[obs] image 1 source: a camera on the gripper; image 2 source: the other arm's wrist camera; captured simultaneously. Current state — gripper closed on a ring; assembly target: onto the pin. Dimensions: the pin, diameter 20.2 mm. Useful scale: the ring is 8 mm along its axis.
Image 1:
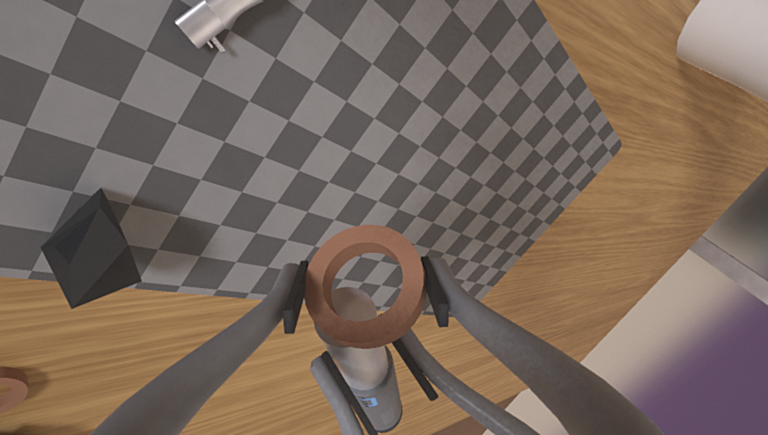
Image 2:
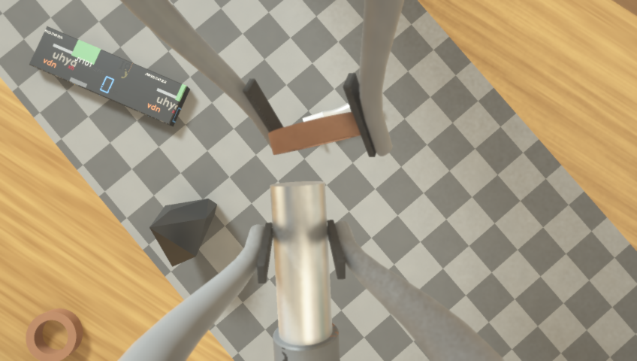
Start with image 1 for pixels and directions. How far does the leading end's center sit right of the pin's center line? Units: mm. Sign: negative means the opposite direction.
9
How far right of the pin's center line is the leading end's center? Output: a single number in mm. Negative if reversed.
9
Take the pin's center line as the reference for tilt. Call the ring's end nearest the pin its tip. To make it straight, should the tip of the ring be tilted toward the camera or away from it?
The tip should be tilted 2° toward the camera.
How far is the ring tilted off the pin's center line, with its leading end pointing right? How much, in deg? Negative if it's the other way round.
10
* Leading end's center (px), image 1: (368, 288)
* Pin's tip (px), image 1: (345, 316)
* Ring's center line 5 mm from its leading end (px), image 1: (364, 283)
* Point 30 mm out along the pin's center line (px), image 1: (328, 273)
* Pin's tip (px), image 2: (297, 183)
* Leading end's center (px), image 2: (320, 144)
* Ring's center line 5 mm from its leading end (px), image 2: (317, 130)
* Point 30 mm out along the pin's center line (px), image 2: (293, 100)
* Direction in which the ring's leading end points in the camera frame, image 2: [0.23, 0.97, 0.08]
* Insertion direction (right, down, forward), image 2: [0.05, 1.00, 0.07]
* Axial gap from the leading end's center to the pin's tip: 14 mm
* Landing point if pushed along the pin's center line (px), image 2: (322, 182)
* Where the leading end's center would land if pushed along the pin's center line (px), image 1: (373, 307)
